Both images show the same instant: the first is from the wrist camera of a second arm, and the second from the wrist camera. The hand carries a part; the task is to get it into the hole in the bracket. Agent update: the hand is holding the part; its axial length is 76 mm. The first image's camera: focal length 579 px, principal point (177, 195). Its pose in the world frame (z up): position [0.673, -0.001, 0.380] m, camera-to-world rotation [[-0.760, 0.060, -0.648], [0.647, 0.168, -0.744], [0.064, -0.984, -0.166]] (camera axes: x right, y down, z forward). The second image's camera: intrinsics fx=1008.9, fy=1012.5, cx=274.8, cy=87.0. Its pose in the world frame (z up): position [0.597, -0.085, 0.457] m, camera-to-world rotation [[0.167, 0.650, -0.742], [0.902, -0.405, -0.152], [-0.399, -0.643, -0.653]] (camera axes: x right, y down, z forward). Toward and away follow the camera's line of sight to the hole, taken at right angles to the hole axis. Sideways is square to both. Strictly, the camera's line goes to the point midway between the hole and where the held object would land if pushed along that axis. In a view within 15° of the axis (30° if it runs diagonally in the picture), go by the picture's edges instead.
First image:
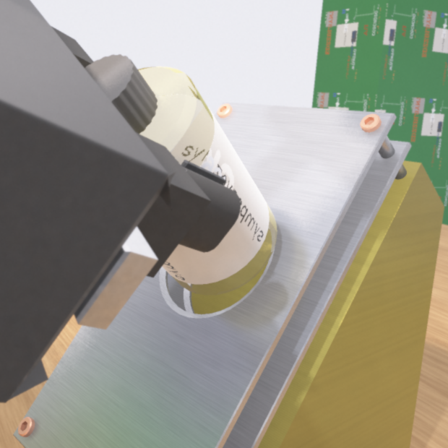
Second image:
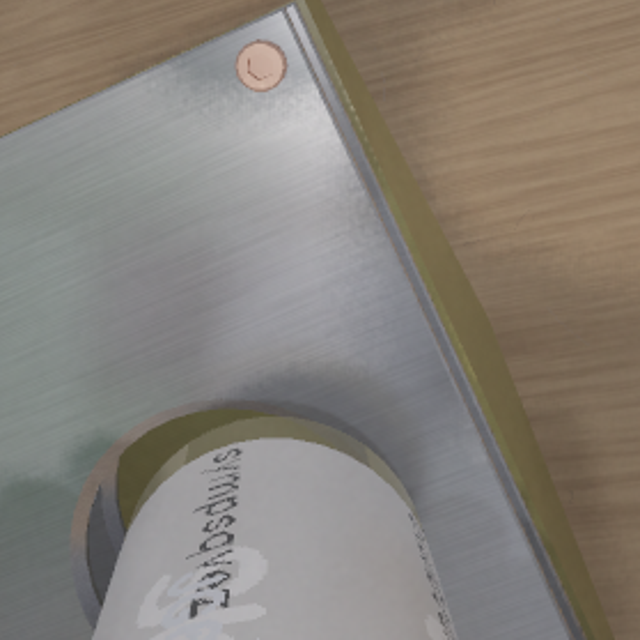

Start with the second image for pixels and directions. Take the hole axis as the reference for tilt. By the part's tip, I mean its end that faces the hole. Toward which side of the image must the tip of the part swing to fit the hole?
Right
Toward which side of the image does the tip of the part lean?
Left
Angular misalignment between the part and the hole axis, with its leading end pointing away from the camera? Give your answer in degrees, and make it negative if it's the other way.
7
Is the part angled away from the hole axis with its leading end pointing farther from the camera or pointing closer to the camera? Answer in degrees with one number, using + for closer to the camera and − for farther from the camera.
-7
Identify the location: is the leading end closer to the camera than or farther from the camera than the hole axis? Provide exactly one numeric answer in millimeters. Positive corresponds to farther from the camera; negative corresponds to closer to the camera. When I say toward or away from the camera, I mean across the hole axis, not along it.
-6.4
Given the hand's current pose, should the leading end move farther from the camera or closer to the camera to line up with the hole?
farther
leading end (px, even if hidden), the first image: (222, 244)
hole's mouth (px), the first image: (214, 255)
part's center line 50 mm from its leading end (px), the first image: (149, 150)
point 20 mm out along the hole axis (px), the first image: (181, 224)
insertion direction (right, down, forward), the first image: [0.57, 0.55, 0.62]
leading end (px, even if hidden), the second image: (275, 559)
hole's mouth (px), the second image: (236, 562)
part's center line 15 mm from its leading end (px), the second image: (275, 625)
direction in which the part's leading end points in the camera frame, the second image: [0.00, -0.02, 1.00]
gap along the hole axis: 7.1 mm
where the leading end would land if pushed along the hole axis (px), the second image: (281, 528)
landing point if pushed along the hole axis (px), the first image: (233, 255)
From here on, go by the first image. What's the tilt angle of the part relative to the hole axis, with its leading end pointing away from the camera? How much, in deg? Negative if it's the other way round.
7
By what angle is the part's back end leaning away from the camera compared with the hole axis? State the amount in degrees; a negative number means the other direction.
-7
